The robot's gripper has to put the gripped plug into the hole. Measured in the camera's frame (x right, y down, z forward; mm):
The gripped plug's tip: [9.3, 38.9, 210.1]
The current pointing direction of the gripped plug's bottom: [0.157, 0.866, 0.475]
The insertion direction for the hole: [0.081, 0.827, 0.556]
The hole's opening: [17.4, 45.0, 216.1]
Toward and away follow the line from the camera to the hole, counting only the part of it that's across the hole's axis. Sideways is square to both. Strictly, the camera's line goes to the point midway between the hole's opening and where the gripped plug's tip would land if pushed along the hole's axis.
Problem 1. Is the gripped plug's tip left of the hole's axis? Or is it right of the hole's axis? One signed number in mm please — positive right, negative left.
-7.4
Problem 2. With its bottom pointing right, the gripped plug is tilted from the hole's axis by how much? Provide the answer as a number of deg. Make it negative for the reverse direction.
+4
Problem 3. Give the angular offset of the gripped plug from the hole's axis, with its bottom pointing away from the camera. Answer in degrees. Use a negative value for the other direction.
-5
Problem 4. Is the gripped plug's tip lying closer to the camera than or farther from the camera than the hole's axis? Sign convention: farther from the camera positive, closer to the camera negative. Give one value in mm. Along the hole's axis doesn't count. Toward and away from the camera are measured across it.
-1.6
